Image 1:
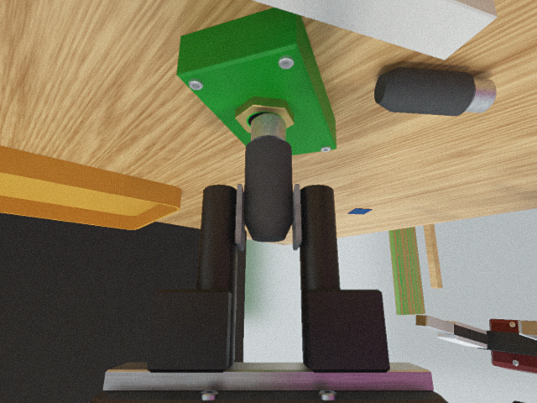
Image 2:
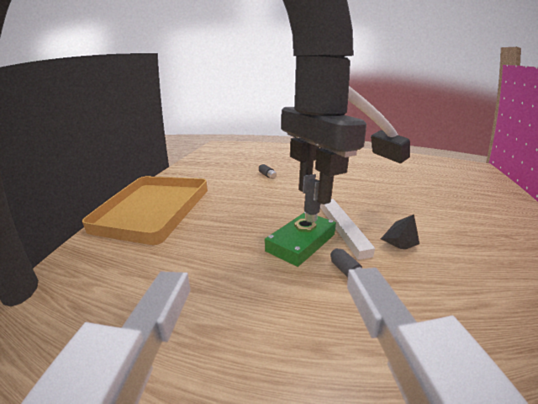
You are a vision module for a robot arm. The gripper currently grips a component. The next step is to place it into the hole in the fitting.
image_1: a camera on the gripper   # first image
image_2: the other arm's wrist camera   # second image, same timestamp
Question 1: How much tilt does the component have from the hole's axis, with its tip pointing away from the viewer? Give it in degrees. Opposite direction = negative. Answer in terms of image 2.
0
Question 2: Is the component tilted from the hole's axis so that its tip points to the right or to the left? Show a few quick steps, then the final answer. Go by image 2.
Tip at (310, 220)
50 mm back along its center line: (314, 182)
If it were straight, that would be at (312, 182)
The difference has a component of 1.3 px to the right
At about 0.87 px/mm, that's 1.3 / 0.87 = 1.5 mm
Its tail end leans asin(1.5 / 50) = 2° that way, so its tip points to the left
Answer: Left
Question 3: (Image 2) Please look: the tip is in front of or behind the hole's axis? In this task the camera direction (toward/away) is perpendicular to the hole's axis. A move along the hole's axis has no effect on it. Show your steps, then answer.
Image 2: tip at (310, 220), hole at (305, 223)
Image 1: tip at (268, 120), hole at (264, 121)
Let g be the gap along the axis, d the offset away from image 2's camera, and s the offset to the right in image 2
s ≈ 6.4 mm
In image 2 it looks 4.2 mm out along the axis: 0.86 g + 0.51 d - 0.01 s = 4.2
In image 1 it looks -0.7 mm out along the axis: 0.86 g - 0.3 d - 0.4 s = -0.7
Solving: g = 3.2 mm, d = 3.0 mm
Answer: Behind
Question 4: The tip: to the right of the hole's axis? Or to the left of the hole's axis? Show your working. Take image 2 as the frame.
Tip at (310, 220), hole at (305, 223)
Gap along the axis ≈ 3.2 mm
Pushed straight in, it lands at (310, 222)
Its miss has a component of 5.2 px to the right
Scale that way ≈ 0.81 px/mm
Offset = 5.2 / 0.81 = 6.4 mm
Answer: Right
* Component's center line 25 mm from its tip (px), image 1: (268, 173)
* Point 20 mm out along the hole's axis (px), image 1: (264, 162)
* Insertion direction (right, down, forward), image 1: [0.01, -0.96, 0.29]
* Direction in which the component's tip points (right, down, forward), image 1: [0.00, -0.95, 0.31]
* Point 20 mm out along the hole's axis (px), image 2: (306, 209)
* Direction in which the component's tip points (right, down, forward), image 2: [-0.02, 0.90, 0.44]
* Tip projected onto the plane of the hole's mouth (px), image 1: (268, 113)
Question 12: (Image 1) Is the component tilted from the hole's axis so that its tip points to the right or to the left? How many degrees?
1 deg left
